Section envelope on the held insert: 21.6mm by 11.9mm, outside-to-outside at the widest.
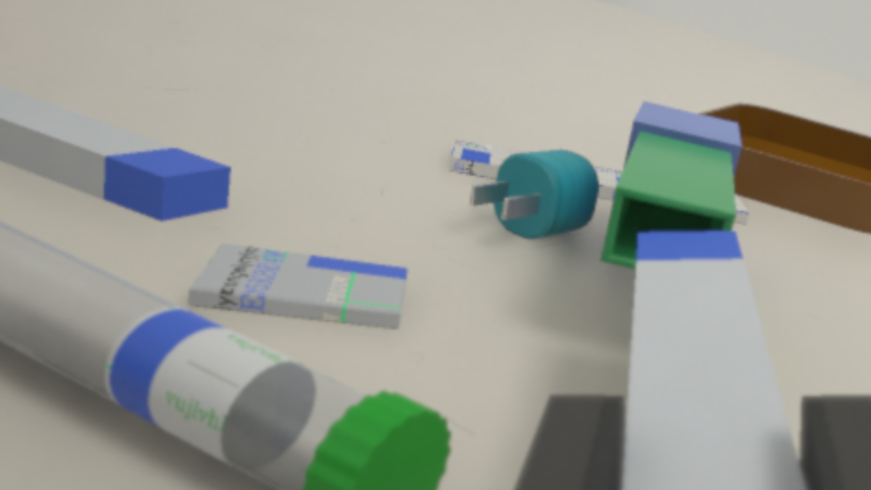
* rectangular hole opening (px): (667, 238)
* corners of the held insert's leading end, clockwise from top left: (638, 232), (735, 231), (735, 281), (639, 283)
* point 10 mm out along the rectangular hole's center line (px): (665, 250)
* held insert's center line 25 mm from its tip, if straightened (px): (684, 294)
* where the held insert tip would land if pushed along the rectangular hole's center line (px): (688, 248)
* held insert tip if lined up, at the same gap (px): (666, 247)
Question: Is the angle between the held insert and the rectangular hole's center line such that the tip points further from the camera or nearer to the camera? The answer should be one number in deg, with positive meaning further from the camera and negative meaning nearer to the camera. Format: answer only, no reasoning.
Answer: -1
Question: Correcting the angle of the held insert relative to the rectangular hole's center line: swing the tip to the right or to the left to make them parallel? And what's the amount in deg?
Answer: right, 3 degrees
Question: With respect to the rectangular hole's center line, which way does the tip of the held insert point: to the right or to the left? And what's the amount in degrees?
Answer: left, 3 degrees
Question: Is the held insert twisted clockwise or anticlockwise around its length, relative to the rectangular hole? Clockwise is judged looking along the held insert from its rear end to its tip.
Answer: anticlockwise
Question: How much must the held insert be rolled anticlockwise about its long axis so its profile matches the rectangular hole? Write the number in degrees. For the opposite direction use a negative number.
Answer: -13
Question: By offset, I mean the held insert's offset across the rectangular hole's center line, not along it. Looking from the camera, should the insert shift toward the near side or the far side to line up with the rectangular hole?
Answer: Near side
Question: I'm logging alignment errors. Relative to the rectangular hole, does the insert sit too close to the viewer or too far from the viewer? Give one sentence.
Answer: It sits too far from the viewer.
